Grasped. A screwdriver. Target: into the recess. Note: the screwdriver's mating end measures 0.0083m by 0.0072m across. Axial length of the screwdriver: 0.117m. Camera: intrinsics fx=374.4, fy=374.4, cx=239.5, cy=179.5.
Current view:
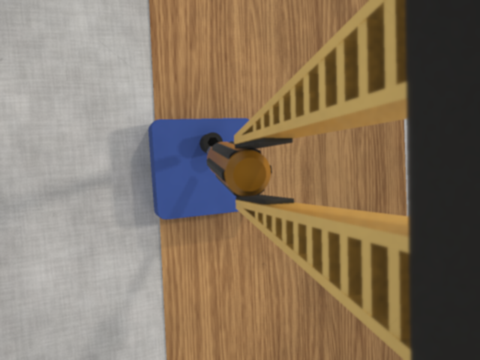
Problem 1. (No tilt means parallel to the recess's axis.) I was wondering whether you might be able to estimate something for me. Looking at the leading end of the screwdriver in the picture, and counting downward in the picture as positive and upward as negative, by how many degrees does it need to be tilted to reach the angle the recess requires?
+6°
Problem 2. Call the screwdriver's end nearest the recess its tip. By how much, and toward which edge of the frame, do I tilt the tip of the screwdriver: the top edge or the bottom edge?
6° toward the bottom edge
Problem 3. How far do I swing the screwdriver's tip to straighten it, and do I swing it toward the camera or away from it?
10°, toward the camera
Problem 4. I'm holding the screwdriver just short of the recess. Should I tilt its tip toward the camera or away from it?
Toward the camera.
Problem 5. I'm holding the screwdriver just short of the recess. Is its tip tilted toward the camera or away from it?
Away from the camera.
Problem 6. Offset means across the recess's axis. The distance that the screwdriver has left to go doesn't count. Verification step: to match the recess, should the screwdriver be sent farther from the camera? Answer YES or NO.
YES
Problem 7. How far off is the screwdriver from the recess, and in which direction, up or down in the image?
6.2 mm down
